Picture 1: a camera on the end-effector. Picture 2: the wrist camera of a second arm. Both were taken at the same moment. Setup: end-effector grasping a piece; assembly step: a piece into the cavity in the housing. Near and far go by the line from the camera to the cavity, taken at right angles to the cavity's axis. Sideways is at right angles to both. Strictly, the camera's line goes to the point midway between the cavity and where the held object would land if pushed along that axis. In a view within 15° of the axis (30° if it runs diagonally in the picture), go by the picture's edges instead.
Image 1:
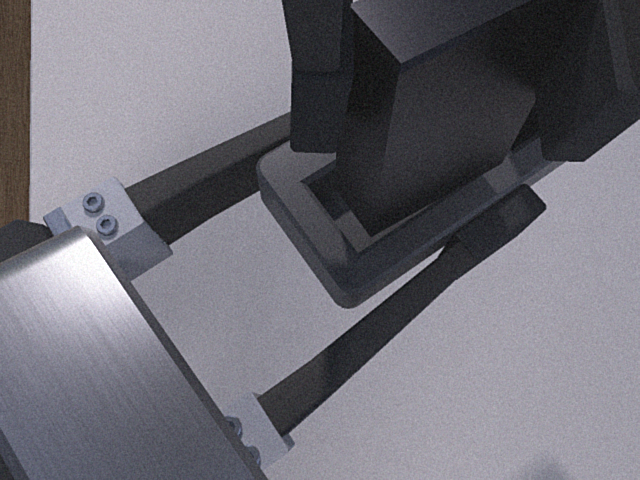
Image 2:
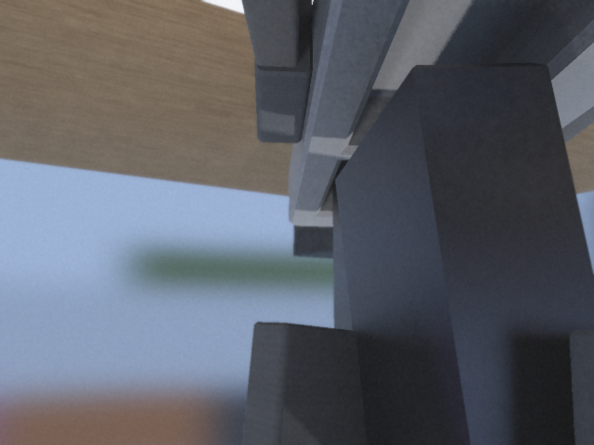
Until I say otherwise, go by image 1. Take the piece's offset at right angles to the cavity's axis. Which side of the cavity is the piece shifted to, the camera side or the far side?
The camera side, 3.9 mm.

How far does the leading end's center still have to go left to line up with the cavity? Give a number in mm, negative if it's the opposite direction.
4.4

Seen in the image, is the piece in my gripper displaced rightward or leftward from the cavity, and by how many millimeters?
Rightward, 4.4 mm

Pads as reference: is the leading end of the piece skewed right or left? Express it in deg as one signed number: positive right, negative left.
4

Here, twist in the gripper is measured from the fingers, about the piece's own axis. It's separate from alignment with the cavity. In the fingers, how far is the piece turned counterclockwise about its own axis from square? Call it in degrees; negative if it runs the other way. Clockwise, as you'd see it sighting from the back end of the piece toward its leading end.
31

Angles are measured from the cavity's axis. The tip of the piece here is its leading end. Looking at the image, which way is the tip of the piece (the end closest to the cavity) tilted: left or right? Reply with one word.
right

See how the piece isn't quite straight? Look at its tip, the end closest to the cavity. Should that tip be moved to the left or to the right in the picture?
Left

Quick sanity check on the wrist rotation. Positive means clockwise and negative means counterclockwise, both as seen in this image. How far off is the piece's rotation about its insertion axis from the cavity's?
4°

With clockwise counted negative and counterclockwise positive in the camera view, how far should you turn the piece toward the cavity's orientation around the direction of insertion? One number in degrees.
+4°

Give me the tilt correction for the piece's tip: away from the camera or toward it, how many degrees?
Away from the camera, 4°

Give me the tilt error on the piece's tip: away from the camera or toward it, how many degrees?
Toward the camera, 4°
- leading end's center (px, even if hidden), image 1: [418, 178]
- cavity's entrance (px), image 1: [403, 170]
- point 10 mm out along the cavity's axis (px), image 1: [411, 152]
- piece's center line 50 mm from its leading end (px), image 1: [464, 22]
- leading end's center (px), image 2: [414, 131]
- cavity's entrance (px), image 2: [446, 98]
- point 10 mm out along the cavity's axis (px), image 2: [450, 158]
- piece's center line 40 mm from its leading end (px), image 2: [456, 407]
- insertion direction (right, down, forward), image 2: [0.01, -0.97, 0.23]
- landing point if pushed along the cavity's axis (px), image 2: [412, 94]
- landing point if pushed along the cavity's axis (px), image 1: [414, 188]
